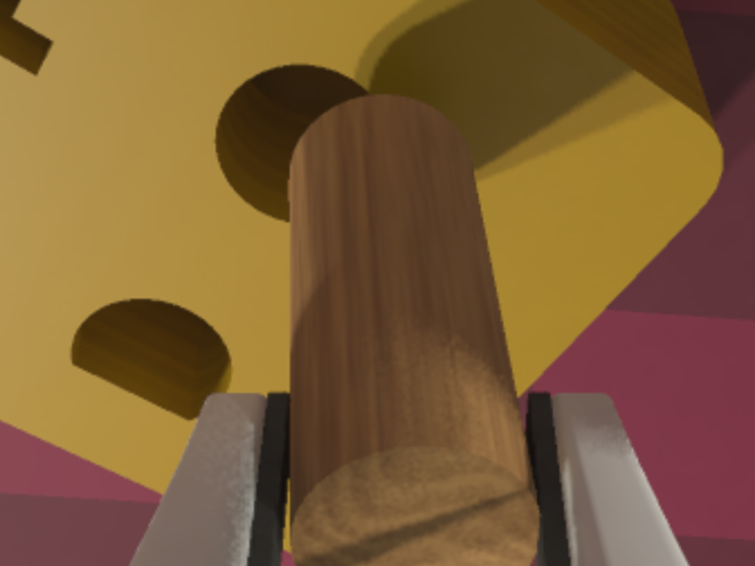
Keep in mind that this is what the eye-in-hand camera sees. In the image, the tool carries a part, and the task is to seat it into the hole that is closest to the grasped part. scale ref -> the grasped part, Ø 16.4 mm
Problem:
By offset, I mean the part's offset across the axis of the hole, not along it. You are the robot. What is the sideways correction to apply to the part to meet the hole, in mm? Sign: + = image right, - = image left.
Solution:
-7.2 mm
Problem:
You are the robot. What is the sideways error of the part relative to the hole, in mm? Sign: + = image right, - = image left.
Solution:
+7.2 mm
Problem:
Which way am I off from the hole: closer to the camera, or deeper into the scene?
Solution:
Closer to the camera.
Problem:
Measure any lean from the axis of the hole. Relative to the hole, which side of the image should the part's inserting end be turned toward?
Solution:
Right
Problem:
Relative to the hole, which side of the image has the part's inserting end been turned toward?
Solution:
Left
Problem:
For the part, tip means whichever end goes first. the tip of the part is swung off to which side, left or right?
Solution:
left
